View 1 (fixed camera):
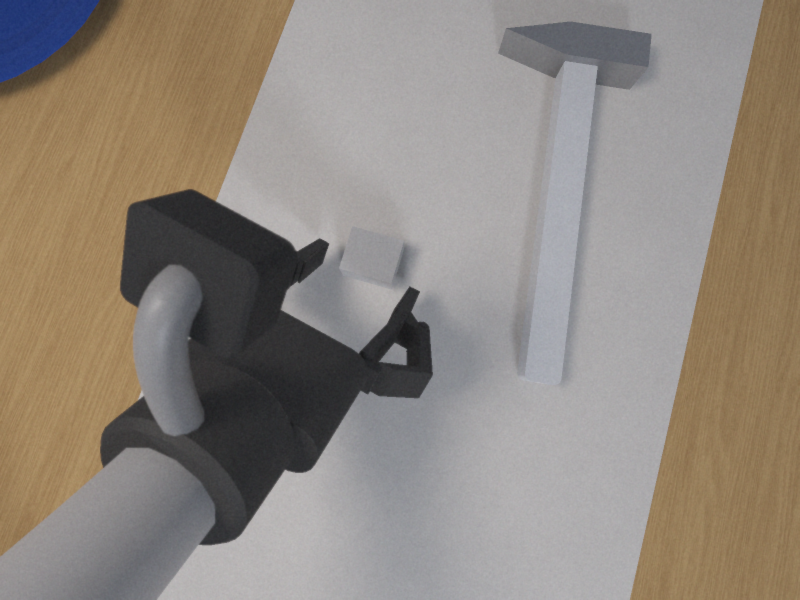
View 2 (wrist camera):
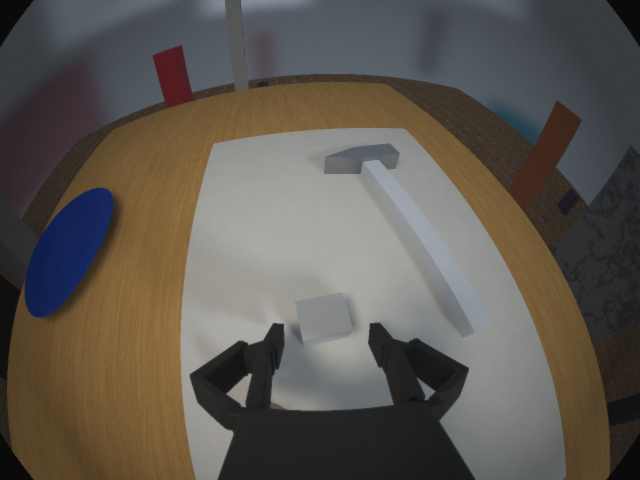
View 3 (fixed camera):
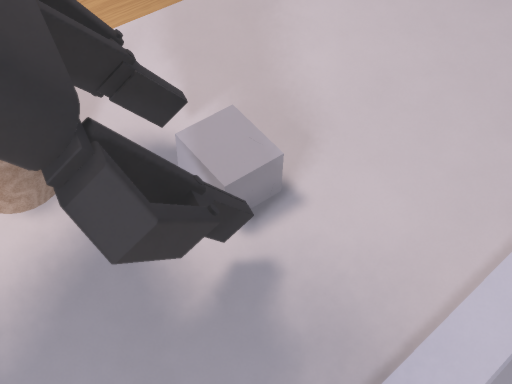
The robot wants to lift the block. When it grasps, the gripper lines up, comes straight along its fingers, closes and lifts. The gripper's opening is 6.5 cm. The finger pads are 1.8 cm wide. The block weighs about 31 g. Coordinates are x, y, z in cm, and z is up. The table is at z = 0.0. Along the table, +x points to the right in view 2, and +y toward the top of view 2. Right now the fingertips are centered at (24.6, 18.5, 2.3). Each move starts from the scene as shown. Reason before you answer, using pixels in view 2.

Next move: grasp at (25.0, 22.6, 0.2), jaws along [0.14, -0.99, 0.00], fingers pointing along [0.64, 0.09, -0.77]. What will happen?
Open fingertips: (324, 266) and (336, 330)
Their height above the table: 0.2 cm
Way in: a finger hits the block at (300, 328).
Answer: A finger hits the block on the way in.

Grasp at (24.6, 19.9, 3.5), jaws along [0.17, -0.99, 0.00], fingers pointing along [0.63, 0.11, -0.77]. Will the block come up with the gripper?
Open fingertips: (321, 275) and (336, 355)
Their height above the table: 3.5 cm
Way in: clear.
Between the pads: nothing. They close 0.3 cm short of it.
Answer: No

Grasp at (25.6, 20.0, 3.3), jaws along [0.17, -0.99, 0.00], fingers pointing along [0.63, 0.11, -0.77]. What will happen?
Open fingertips: (332, 275) and (350, 354)
Their height above the table: 3.3 cm
Way in: clear.
Between the pads: nothing. They close 0.1 cm short of it.
Answer: The fingers miss it, and close on air.

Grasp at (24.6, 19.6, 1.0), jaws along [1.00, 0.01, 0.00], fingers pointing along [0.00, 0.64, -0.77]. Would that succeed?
Open fingertips: (286, 325) and (364, 324)
Their height above the table: 1.0 cm
Way in: clear.
The fingers overlap it by 2.3 cm from their tips.
Width at the pads: 4.2 cm
Once gripped, the pads press on it about 5° from head-on.
Weight: about 31 g
Center of mass: (322, 320)
The pads can hold that.
Answer: Yes.

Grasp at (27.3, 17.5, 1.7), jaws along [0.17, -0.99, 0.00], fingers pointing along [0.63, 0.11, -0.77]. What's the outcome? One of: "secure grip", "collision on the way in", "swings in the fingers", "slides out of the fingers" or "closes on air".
Open fingertips: (353, 310) and (370, 386)
Their height above the table: 1.7 cm
Way in: a finger hits the block at (330, 307).
Answer: collision on the way in
